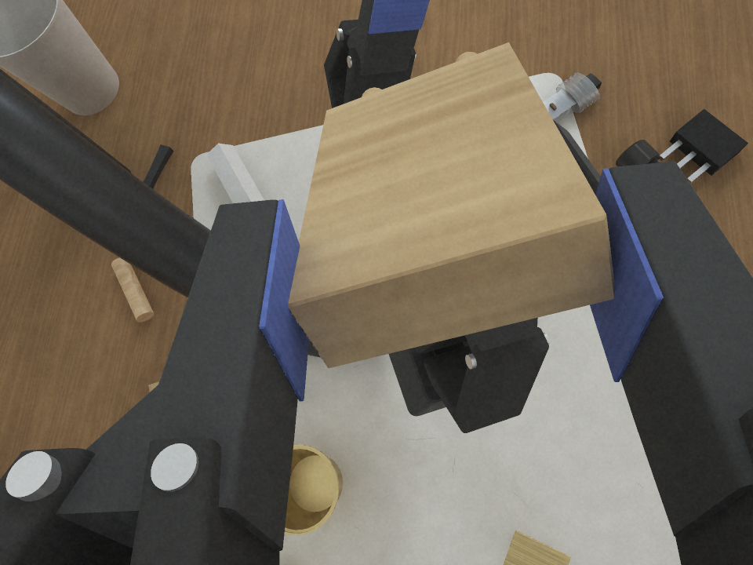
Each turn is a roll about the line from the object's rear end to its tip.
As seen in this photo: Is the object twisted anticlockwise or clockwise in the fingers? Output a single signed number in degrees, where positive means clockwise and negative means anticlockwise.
-14

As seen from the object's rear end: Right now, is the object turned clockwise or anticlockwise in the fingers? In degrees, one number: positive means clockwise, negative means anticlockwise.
-14

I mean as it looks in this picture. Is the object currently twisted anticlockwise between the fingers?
yes
